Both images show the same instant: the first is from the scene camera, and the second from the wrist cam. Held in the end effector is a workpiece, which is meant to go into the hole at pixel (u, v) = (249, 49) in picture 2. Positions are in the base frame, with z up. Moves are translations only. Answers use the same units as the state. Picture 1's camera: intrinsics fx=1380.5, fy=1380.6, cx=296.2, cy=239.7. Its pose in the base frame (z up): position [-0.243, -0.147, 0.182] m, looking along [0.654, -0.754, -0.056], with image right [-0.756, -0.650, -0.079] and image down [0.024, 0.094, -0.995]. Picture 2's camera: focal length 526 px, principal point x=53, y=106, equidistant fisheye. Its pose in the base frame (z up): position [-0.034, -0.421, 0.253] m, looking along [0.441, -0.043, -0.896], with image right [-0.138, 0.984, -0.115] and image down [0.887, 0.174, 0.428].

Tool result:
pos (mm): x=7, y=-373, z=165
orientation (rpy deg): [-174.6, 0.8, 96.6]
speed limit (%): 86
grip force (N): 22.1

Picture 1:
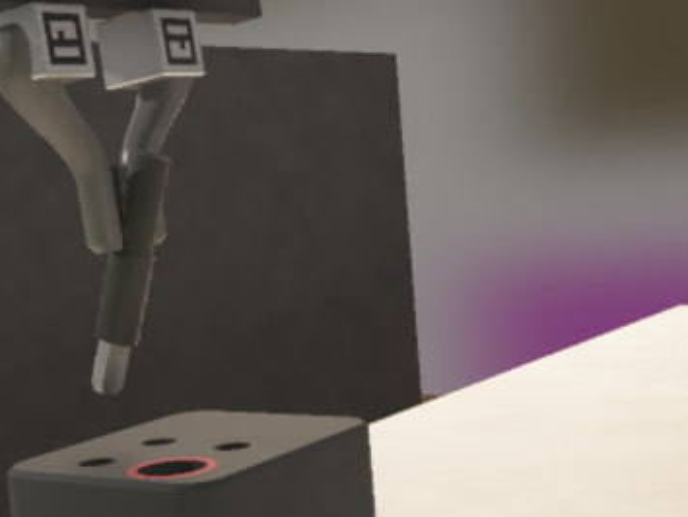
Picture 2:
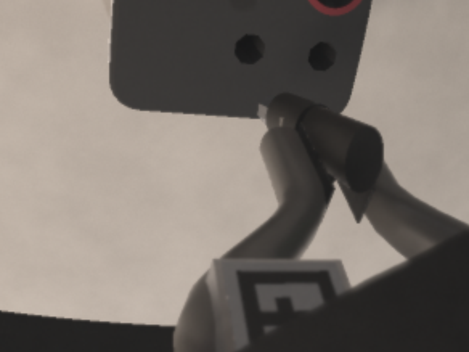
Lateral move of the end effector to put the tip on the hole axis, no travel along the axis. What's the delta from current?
x=-11, y=-6, z=0
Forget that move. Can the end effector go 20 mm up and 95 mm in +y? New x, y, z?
x=7, y=-278, z=185
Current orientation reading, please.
[-174.6, 0.8, 96.6]
